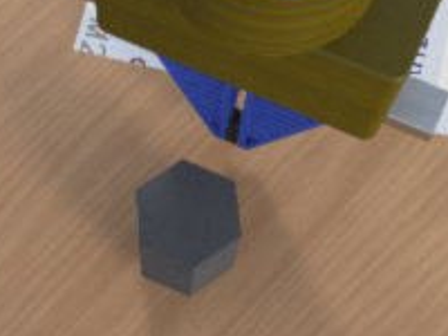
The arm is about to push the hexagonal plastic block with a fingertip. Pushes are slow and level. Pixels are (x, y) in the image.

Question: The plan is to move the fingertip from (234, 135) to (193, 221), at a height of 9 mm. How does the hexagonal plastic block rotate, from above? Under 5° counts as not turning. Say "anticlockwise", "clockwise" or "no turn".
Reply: no turn
